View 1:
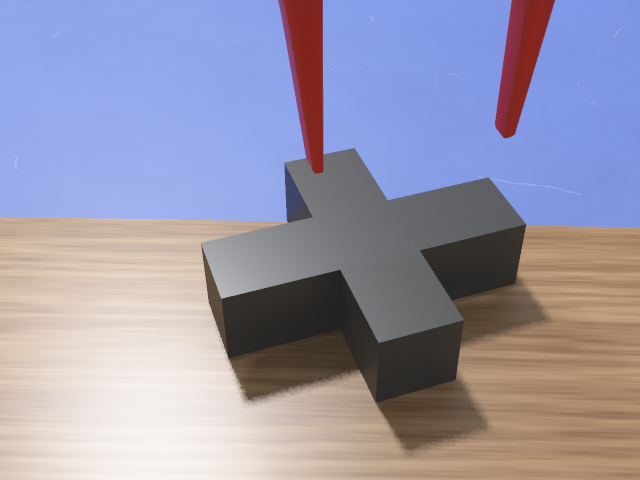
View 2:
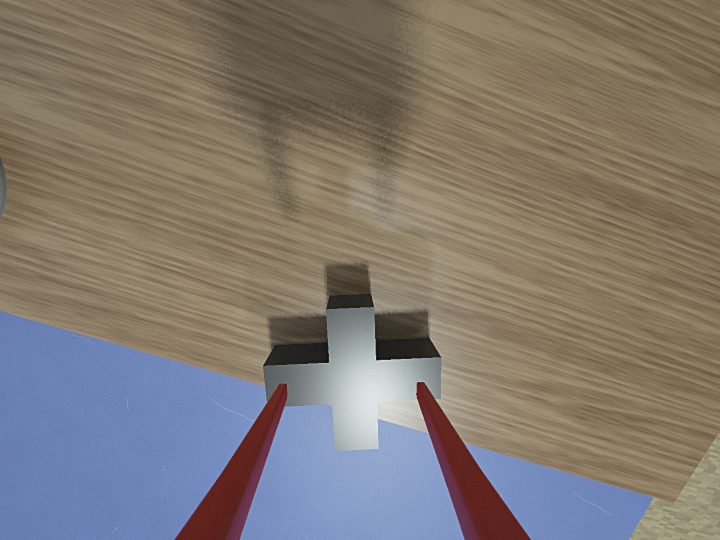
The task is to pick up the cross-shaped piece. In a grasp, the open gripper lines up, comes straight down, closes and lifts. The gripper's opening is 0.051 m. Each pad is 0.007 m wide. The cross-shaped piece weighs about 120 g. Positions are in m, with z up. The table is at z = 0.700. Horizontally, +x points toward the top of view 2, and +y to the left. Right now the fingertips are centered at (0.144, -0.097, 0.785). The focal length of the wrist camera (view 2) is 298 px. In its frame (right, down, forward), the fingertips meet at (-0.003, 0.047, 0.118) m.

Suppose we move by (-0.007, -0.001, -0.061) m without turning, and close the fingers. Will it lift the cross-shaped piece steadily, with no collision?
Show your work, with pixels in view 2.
Open fingertips: (311, 340) and (396, 340)
Their height above the table: 0.024 m
Way in: clear.
The fingers overlap it by 0.004 m from their tips.
Width at the pads: 0.027 m
Once gripped, the pads press on it head-on.
Weight: about 120 g
Center of mass: (353, 370), 0.025 m horizontally from the middle of where it's gripped
The pads can hold that.
Answer: Yes.

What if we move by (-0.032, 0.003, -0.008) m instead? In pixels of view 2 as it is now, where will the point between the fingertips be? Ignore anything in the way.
(345, 444)

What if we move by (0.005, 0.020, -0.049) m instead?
(316, 329)

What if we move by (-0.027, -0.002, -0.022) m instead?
(357, 413)

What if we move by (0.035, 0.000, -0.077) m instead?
(351, 266)
